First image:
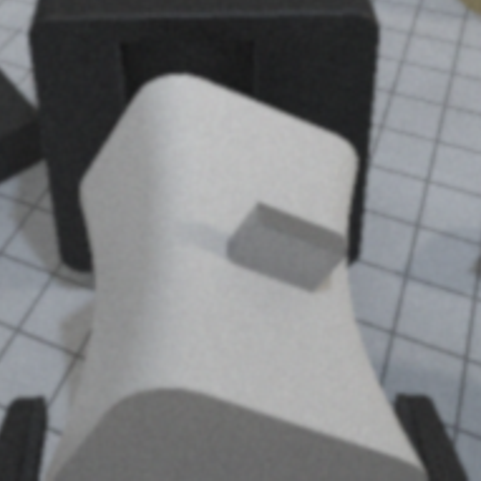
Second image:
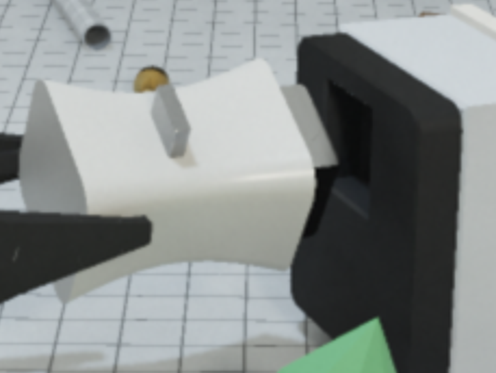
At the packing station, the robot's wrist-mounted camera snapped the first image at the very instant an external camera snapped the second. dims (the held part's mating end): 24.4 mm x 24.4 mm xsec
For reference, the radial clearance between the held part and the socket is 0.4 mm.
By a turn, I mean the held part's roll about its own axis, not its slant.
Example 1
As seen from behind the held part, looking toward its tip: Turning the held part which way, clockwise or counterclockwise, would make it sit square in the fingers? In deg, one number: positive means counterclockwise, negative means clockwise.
29

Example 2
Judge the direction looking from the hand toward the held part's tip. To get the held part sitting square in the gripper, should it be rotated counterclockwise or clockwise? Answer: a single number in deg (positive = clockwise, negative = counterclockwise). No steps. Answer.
-29

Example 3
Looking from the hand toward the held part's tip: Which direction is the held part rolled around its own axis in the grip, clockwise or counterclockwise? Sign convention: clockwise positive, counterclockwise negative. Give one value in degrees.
29
